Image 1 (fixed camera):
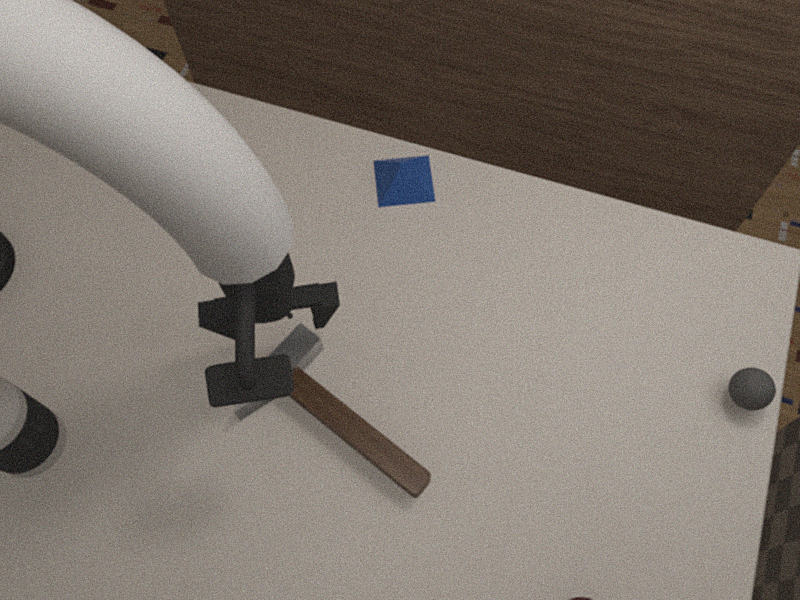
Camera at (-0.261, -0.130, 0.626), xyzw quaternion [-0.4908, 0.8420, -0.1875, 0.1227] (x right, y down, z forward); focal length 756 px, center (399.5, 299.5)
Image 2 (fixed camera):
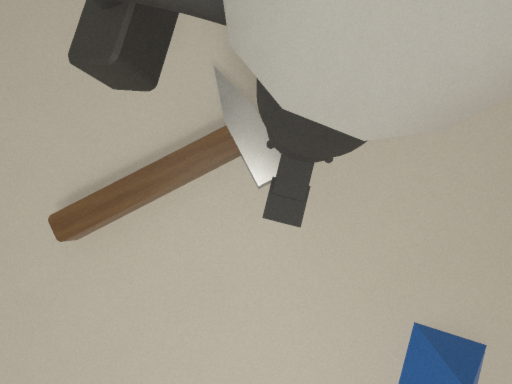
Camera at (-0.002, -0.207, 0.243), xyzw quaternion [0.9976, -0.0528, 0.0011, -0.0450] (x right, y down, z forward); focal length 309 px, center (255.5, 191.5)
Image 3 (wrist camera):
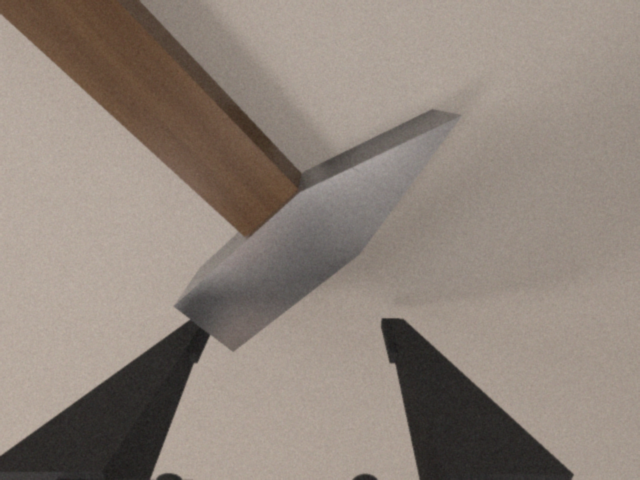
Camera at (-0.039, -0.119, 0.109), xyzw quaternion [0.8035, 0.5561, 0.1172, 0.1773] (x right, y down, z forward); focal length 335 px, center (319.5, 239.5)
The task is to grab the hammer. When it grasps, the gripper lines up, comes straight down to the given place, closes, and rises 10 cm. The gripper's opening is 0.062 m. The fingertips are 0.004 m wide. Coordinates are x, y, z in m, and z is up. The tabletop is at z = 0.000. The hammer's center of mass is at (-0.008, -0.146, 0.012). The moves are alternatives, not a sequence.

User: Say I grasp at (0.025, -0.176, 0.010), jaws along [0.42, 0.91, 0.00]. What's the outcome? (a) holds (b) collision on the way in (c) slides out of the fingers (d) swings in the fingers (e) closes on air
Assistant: c

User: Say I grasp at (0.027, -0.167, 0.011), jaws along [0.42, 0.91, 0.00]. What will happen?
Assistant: A finger catches its edge, and pushes it aside.
